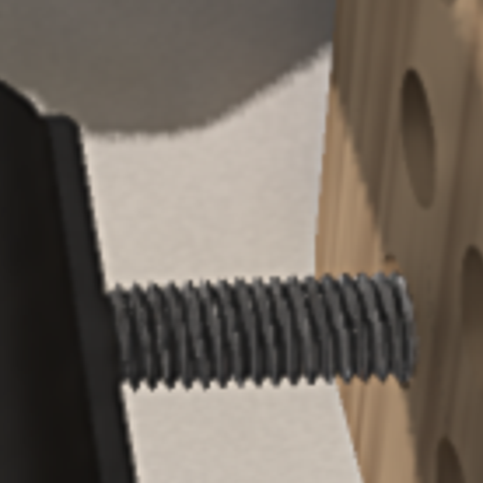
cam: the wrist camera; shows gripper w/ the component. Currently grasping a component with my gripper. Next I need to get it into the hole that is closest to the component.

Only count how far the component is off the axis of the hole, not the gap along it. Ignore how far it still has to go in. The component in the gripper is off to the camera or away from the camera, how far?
To the camera, 3 mm.
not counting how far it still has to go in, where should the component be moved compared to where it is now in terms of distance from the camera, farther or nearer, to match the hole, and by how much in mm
farther, 3 mm
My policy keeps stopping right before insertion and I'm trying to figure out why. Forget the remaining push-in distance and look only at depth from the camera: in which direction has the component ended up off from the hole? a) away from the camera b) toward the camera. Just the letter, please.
b
